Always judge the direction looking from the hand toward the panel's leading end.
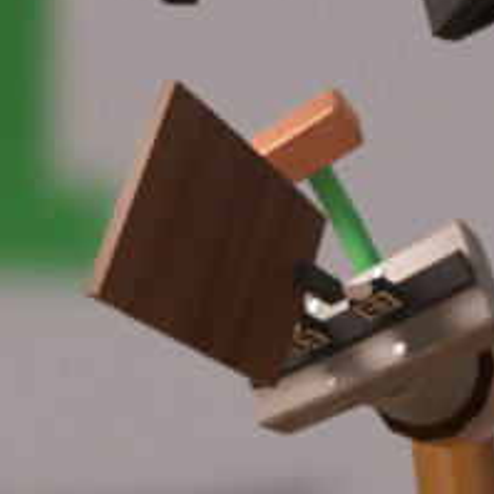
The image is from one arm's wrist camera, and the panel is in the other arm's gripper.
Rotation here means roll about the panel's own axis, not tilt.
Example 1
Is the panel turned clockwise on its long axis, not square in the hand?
No
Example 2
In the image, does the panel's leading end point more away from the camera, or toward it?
Toward
